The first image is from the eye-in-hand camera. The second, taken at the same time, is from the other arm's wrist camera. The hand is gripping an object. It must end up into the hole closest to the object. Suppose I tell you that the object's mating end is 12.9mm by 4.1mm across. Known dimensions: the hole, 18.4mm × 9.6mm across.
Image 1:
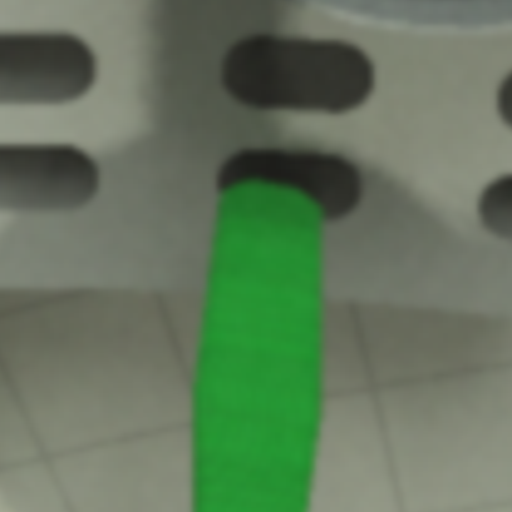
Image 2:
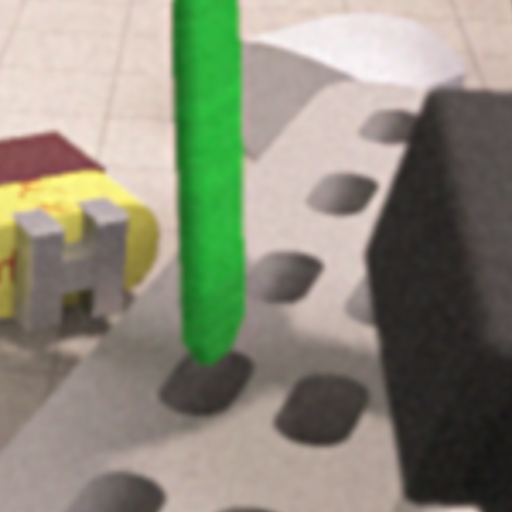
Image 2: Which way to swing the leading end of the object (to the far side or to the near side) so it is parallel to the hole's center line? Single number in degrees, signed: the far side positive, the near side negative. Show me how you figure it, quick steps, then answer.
If it were straight, the object would be seen about 61° from end-on
It's seen about 63° from end-on
Its tail end leans 63 - 61 = 2° to the far side, so its leading end points to the near side
=> 2
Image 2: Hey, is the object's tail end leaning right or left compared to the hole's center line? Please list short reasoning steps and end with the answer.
Leading end at [214, 353]
30 mm back along its center line: [208, 131]
If it were straight, that would be at [235, 135]
The difference has a component of 26.6 px left
At about 8.41 px/mm, that's 26.6 / 8.41 = 3.2 mm
Its tail end leans asin(3.2 / 30) = 6° that way, so its leading end points right
=> left
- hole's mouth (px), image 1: [289, 185]
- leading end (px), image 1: [271, 193]
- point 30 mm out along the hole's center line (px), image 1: [288, 295]
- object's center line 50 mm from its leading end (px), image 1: [253, 462]
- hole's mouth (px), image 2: [207, 380]
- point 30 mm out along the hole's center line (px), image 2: [227, 164]
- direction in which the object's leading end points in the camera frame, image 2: [0.09, 0.90, 0.42]
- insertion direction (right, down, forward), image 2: [0.00, 0.88, 0.48]
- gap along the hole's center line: 3.0 mm
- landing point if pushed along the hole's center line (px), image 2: [213, 372]
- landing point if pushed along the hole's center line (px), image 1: [272, 184]
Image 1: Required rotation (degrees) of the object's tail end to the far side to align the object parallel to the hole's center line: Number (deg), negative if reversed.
-6
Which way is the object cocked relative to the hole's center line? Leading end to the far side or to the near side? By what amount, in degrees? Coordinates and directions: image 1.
near side, 6°
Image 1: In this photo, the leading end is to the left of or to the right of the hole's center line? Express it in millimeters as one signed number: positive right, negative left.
-2.2
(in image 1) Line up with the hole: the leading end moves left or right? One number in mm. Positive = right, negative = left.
2.2
